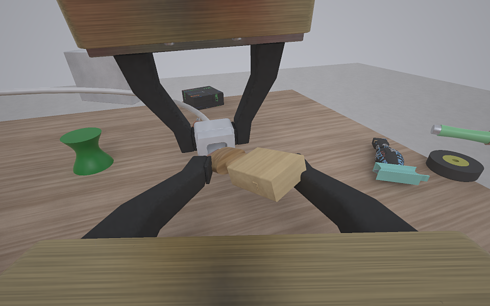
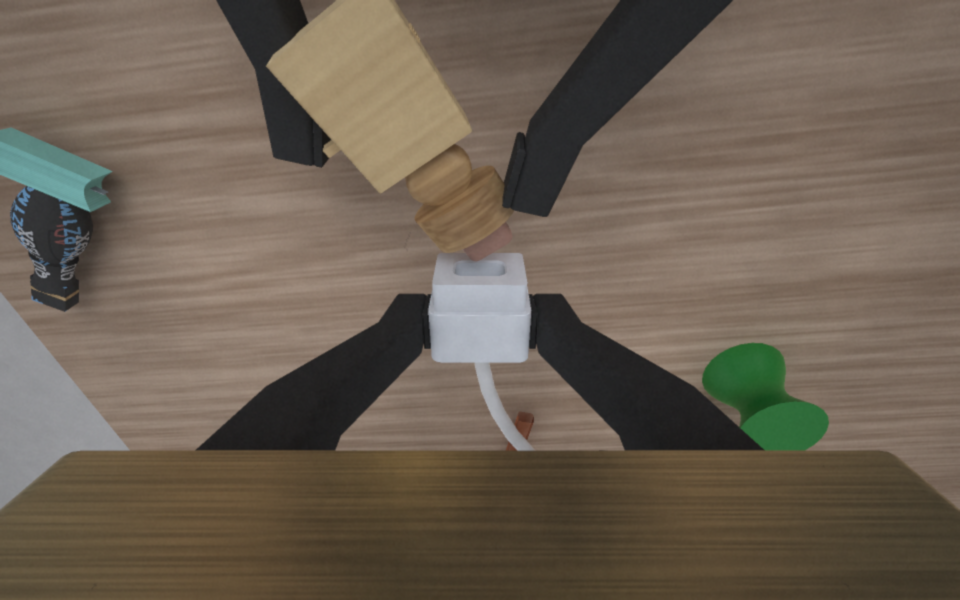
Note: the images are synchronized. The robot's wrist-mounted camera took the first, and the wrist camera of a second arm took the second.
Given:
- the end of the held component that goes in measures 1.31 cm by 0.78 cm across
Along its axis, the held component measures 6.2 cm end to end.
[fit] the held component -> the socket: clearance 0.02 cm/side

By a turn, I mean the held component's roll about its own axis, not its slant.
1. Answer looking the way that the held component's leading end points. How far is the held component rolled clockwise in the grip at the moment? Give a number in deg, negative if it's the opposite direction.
-17.7
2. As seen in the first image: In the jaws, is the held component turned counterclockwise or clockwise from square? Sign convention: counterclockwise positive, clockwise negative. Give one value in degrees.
17.7
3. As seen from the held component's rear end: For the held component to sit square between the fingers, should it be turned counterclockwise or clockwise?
Clockwise
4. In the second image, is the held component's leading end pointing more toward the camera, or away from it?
Away
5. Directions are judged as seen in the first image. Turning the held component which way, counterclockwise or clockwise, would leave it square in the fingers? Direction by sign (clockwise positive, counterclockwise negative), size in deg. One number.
17.7
